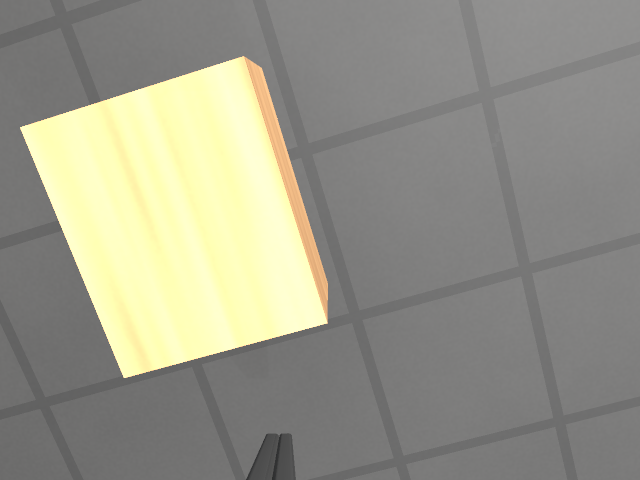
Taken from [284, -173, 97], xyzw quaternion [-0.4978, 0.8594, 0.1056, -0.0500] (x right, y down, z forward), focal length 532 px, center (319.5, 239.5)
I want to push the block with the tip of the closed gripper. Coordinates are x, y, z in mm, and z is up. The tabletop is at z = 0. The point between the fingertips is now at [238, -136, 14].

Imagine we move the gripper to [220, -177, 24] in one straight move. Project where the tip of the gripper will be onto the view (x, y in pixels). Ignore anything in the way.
[560, 466]

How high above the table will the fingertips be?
24 mm

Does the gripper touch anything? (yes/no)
no
